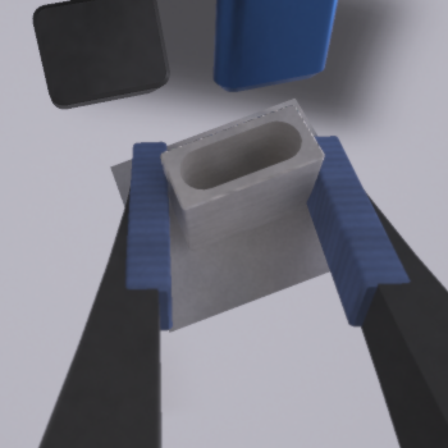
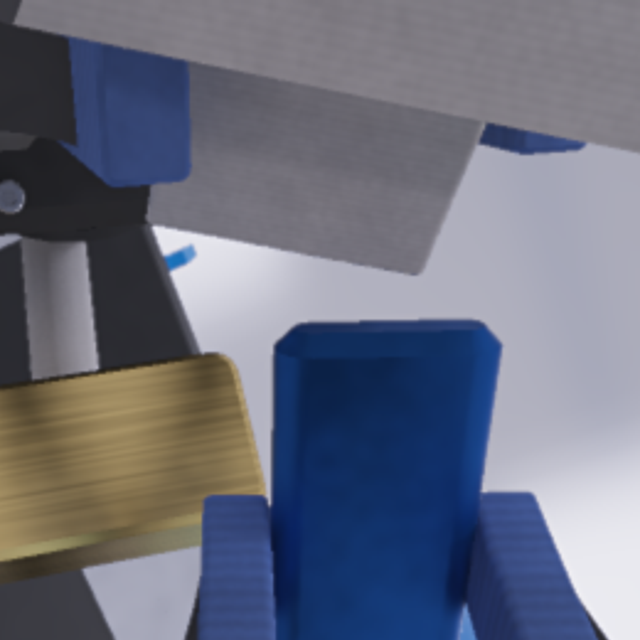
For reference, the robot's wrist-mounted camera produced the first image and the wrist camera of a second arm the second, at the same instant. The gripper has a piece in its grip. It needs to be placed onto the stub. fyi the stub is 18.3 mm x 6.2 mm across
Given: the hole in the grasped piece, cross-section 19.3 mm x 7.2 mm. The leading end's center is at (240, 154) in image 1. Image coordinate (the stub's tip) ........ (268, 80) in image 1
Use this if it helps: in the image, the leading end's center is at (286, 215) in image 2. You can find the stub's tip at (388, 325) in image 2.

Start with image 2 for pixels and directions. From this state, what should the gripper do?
Tilt the piece's rear end 14° left and 20° farther from the camera, pivoting on its leading end. Move the piece 8.6 mm right and 7.3 mm closer to the camera. Then push it straight on.

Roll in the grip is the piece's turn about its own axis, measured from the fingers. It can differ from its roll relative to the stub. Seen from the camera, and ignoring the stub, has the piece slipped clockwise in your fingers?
Yes

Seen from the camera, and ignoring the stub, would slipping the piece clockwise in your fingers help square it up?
No
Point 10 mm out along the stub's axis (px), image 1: (261, 134)
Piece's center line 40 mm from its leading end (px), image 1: (235, 244)
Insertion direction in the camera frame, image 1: [-0.05, -0.76, -0.65]
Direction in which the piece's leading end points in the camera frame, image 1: [-0.14, -0.42, -0.90]
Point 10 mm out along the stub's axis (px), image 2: (399, 190)
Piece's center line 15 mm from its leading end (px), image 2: (338, 25)
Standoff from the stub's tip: 6.9 mm
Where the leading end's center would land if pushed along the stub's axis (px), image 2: (284, 299)
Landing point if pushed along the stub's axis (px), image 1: (244, 115)
